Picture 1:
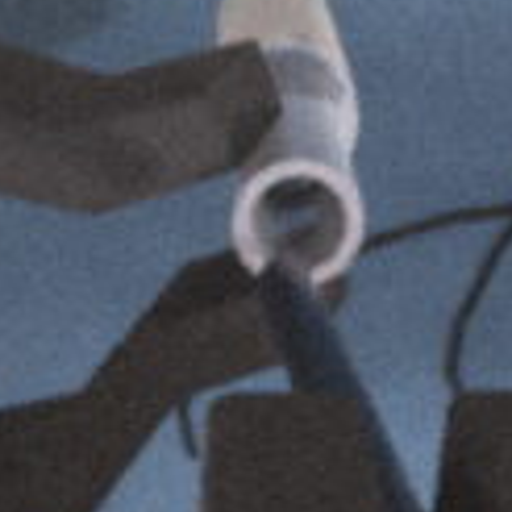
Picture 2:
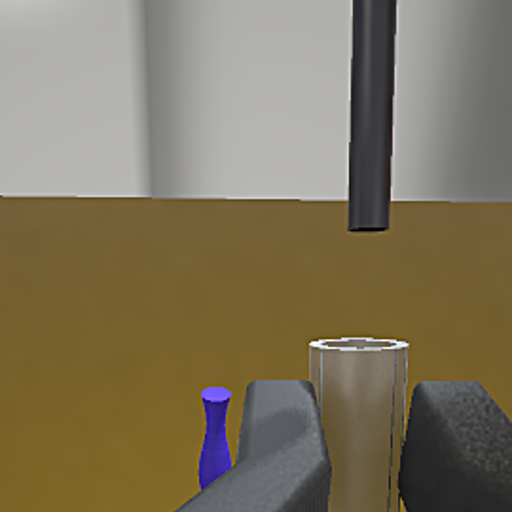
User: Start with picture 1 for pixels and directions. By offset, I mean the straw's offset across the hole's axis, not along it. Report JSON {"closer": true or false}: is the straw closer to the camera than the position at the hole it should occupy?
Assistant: {"closer": false}

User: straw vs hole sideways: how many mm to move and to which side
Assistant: 2 mm, right

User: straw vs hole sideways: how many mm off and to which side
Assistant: 2 mm, left

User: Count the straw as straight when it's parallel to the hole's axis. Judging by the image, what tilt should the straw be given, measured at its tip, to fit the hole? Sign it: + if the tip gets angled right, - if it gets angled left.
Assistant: 5°

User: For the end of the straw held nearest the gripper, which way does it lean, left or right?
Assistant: right
